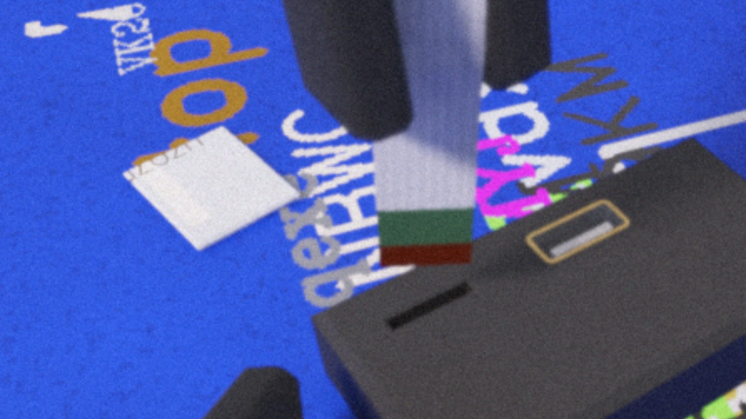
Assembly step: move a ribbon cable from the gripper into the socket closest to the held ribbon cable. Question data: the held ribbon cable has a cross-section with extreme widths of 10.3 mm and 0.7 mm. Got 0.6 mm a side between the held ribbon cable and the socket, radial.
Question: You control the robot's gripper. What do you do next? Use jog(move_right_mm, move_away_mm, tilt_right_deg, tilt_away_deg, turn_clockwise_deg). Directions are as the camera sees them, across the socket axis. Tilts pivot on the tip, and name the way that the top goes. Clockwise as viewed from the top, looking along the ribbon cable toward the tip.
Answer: jog(-0.1, 4.5, -5, 8, -27)
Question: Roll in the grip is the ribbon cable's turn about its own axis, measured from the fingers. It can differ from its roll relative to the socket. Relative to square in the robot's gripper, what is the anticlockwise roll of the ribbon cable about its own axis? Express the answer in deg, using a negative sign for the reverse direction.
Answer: -27
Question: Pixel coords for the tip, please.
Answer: (425, 263)
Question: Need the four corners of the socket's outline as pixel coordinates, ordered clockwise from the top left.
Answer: (385, 318), (465, 279), (474, 288), (393, 328)
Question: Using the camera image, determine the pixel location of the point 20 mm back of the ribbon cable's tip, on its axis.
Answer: (426, 142)
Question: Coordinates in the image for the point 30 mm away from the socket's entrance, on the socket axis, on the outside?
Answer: (403, 112)
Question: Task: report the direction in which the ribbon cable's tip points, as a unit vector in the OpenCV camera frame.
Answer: [-0.14, 0.59, 0.79]
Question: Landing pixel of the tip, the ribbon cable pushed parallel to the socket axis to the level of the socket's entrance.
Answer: (434, 330)
